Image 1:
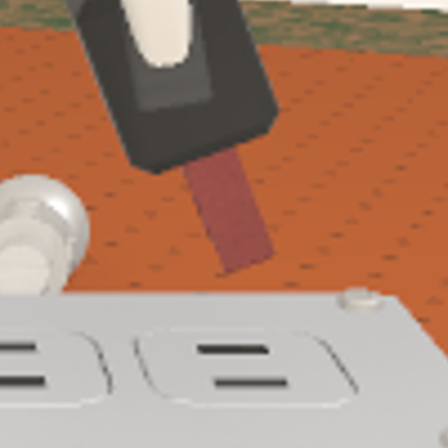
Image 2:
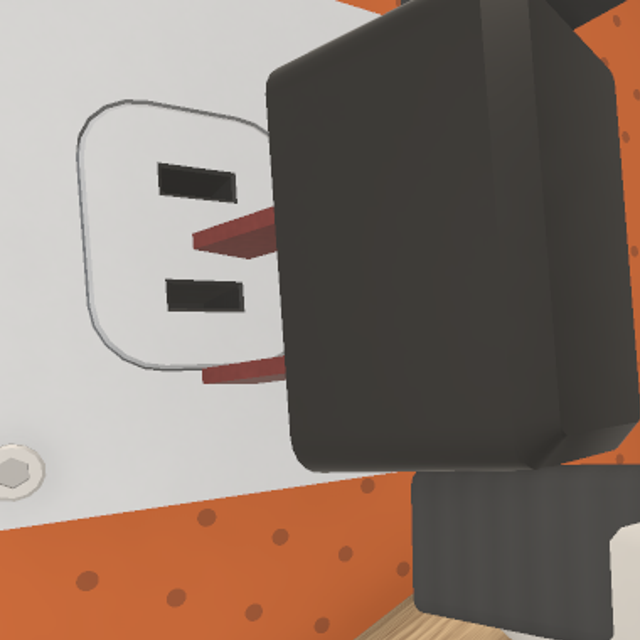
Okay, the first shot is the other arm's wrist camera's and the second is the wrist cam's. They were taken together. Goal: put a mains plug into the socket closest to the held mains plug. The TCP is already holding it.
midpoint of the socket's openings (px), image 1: (241, 365)
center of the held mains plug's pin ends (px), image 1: (241, 248)
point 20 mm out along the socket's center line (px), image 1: (245, 200)
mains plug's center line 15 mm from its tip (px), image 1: (199, 136)
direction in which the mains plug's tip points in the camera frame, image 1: [0.38, 0.91, 0.16]
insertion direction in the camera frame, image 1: [0.01, 0.99, 0.15]
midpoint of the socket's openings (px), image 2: (202, 240)
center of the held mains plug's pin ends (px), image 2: (223, 312)
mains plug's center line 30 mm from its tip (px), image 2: (482, 254)
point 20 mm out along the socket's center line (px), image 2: (259, 193)
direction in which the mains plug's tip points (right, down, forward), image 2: [-0.84, 0.07, 0.54]
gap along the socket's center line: 11.6 mm
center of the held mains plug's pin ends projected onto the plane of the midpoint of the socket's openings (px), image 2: (194, 324)
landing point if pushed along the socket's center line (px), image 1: (239, 340)

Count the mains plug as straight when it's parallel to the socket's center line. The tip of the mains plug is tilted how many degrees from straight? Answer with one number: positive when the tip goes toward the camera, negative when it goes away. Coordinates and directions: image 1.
-6°

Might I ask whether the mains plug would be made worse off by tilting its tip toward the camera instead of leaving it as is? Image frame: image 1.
No

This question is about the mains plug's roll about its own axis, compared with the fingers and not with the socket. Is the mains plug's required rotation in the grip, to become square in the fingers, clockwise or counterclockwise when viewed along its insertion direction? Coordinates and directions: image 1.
Clockwise

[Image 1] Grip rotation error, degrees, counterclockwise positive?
+5°

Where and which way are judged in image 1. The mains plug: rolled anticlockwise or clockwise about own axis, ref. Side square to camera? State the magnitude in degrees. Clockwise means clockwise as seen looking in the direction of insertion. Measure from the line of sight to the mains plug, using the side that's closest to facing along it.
anticlockwise, 2 degrees

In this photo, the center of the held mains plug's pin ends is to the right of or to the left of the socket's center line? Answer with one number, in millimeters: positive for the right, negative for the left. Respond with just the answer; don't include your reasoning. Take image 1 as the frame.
-0.3

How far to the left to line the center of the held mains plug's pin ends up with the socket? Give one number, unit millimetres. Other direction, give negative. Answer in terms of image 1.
-0.3

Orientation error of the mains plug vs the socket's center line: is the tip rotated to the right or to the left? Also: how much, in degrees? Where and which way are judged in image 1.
right, 21 degrees

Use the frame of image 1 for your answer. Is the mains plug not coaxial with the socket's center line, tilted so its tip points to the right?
yes

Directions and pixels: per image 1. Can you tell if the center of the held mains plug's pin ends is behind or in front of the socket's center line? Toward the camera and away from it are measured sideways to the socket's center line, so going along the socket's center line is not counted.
behind

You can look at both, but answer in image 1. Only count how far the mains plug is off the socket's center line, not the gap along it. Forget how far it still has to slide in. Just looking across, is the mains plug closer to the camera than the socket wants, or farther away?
farther away
